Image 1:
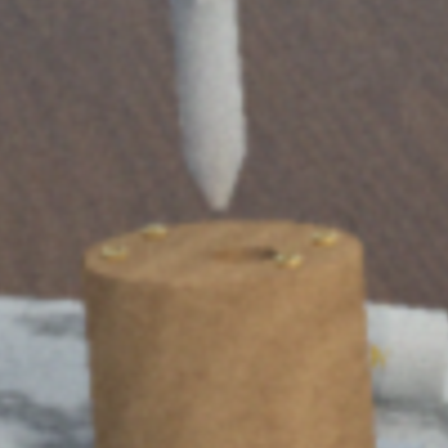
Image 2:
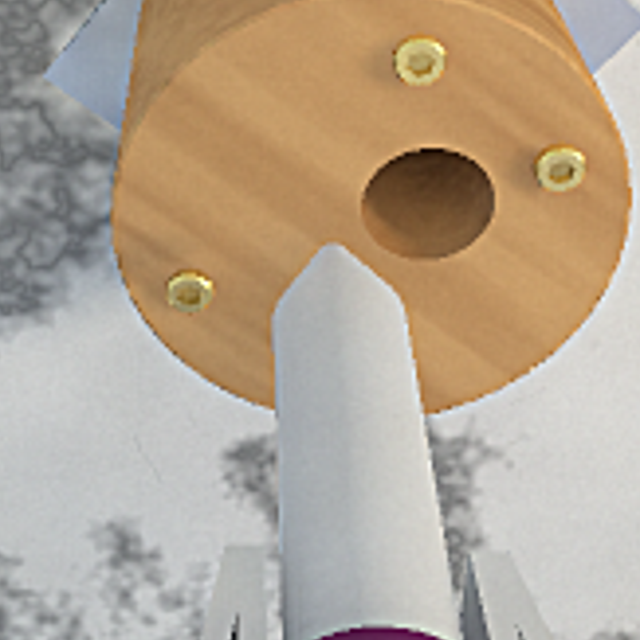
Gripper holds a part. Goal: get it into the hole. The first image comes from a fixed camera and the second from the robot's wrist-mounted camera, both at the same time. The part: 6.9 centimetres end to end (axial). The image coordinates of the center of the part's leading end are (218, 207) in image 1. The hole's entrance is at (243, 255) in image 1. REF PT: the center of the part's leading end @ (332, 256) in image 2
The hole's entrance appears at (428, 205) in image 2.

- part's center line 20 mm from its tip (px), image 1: (211, 116)
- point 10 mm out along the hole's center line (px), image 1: (239, 209)
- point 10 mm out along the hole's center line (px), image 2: (439, 253)
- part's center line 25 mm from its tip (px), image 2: (347, 404)
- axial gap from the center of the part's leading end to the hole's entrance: 8.4 mm
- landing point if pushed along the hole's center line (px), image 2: (328, 215)
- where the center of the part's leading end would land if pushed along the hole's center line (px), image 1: (220, 245)
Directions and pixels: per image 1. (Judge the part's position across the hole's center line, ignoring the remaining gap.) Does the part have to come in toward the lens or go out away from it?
in
